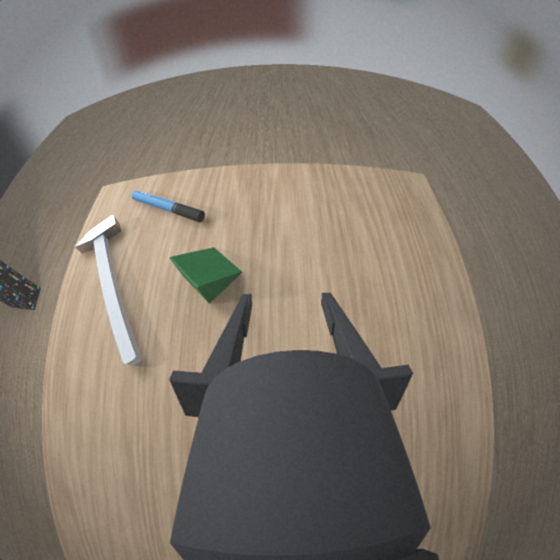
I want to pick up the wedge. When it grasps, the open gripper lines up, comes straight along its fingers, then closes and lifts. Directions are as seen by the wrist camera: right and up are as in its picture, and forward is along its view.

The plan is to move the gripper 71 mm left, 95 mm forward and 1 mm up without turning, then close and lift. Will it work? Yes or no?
No
